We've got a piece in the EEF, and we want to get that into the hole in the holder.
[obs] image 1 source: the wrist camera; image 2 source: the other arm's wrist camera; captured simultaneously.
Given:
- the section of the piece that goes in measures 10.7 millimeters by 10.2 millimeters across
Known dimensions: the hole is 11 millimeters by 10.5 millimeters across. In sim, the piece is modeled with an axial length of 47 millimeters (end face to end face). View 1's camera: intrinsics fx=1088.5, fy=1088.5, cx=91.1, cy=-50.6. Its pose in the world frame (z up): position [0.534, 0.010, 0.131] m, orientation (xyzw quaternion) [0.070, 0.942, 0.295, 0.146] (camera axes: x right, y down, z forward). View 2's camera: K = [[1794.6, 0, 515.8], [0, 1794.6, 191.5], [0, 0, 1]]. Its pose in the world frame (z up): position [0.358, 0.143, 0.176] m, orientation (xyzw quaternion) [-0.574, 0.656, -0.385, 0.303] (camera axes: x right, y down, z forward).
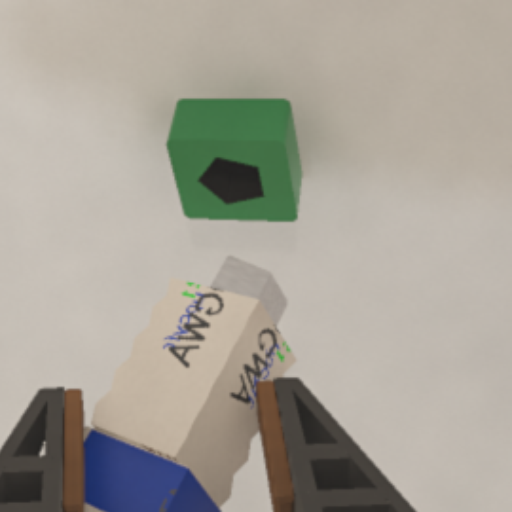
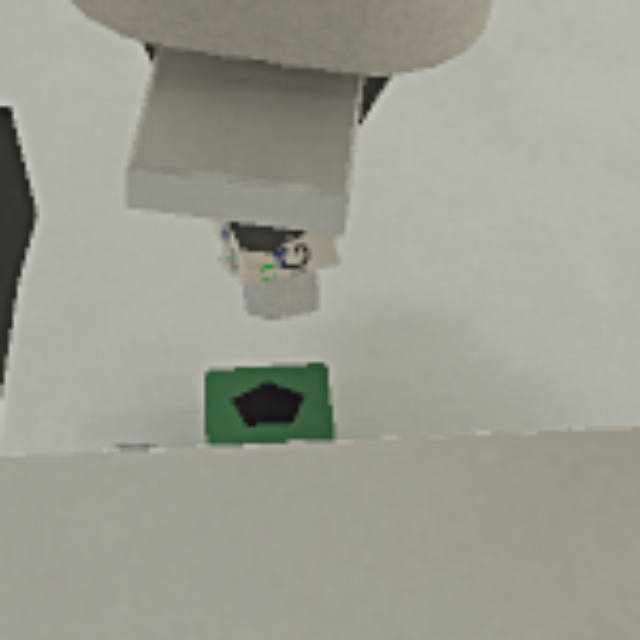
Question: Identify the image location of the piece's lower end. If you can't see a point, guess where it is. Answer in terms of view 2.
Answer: (287, 309)
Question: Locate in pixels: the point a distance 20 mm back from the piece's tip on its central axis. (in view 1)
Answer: (186, 403)
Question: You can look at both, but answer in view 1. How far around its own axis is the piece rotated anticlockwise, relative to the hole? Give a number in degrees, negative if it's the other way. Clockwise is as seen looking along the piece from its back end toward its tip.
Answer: 14
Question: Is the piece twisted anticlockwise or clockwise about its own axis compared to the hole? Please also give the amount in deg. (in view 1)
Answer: 14° anticlockwise
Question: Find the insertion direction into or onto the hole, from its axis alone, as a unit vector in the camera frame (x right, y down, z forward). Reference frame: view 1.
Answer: [0.23, -0.58, 0.78]
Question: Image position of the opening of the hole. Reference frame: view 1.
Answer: (232, 181)
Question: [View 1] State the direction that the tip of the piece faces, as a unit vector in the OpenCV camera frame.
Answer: [0.52, -0.65, 0.56]
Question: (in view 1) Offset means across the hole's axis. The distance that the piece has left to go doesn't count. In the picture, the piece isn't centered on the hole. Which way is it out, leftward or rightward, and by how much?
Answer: Rightward, 5 mm
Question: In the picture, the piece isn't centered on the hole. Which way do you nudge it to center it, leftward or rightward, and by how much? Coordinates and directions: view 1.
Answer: Leftward, 5 mm
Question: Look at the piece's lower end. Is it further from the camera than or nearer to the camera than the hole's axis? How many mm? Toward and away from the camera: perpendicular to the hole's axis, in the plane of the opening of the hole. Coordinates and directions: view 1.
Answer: 4 mm nearer
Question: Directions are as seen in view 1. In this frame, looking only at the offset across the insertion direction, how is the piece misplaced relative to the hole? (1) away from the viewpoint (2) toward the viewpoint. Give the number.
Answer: 2
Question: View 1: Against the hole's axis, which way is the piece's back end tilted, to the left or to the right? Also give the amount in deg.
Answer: 18° left
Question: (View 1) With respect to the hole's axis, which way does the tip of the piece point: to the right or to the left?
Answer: Right
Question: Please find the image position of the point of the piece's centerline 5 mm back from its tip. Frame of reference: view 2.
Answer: (281, 274)
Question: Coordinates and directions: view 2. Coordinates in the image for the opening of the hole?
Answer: (268, 404)
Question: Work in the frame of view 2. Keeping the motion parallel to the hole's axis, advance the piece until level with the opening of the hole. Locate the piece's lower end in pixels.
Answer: (290, 430)
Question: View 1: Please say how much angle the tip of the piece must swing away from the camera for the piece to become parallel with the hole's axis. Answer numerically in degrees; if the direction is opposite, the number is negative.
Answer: 12
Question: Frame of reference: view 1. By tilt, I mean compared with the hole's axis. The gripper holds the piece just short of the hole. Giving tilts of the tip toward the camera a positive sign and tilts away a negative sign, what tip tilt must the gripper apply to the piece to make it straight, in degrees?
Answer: -12°
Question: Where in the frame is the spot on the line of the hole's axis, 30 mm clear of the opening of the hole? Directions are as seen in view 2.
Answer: (262, 234)
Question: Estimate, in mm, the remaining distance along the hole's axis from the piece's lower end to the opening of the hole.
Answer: 21 mm
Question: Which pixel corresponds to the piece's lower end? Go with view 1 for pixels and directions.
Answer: (253, 280)
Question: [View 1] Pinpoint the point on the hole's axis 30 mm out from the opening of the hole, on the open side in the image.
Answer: (203, 341)
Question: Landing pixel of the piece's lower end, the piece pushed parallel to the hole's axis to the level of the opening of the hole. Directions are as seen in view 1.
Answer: (269, 169)
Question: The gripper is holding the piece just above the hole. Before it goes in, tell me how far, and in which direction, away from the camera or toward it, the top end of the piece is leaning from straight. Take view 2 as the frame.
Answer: 20 degrees, away from the camera
